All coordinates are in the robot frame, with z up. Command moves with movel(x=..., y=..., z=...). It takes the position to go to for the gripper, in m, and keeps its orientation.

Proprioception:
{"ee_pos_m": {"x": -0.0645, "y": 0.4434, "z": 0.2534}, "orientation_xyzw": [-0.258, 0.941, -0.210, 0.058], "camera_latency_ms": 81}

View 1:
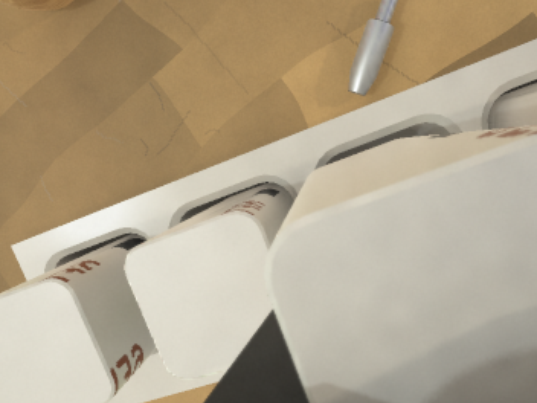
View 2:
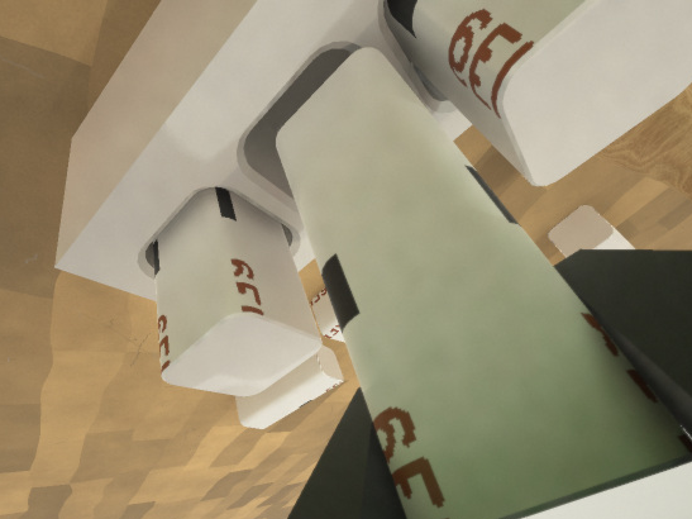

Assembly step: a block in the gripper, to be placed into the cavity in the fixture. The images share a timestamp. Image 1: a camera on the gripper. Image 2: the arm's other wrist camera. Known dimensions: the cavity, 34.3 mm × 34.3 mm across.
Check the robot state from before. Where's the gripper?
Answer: {"x": -0.0645, "y": 0.4434, "z": 0.2534}

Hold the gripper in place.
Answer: movel(x=-0.0645, y=0.4434, z=0.2534)
